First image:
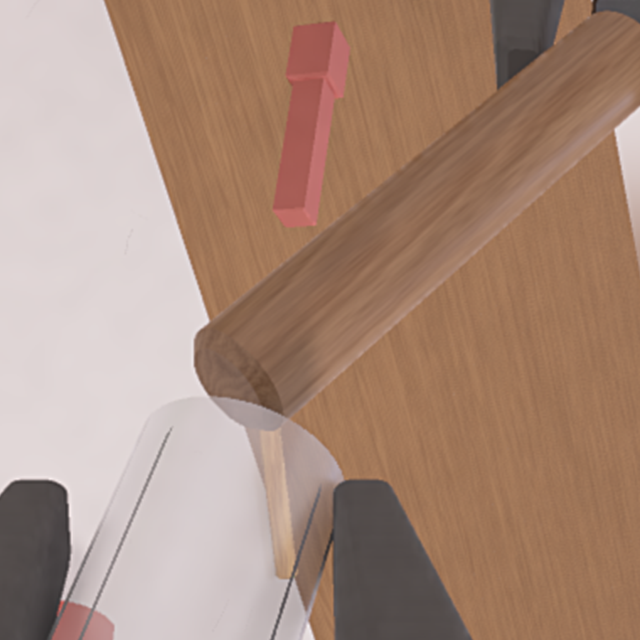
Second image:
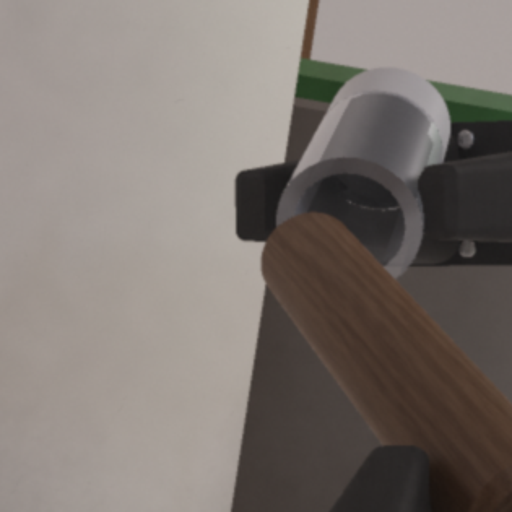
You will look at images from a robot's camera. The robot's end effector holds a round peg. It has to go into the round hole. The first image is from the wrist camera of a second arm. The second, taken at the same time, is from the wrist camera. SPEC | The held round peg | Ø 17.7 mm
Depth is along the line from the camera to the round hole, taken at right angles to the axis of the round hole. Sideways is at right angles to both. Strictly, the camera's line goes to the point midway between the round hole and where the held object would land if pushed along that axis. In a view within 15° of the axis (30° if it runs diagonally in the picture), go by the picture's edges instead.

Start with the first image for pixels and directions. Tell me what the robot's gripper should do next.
Tilt the round peg's tail end 26° to the left and 10° away from the viewer, pivoting on its leading end. Shift the round peg 6 mm to the right and 2 mm toward the viewer. Then push it straight in.
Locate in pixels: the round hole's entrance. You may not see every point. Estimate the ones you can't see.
[241, 469]
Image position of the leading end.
[227, 388]
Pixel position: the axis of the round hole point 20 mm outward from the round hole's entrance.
[282, 358]
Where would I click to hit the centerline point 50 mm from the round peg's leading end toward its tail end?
[450, 199]
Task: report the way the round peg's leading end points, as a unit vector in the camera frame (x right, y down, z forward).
[-0.67, 0.51, -0.53]
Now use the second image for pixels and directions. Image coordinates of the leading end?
[304, 253]
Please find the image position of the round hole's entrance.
[349, 225]
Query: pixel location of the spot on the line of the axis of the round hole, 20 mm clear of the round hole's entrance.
[331, 269]
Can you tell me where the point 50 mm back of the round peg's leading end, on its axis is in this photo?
[397, 365]
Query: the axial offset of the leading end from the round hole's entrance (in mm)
13 mm
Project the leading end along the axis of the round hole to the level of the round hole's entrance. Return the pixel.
[317, 225]
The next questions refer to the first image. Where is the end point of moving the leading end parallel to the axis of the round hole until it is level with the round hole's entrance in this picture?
[197, 463]
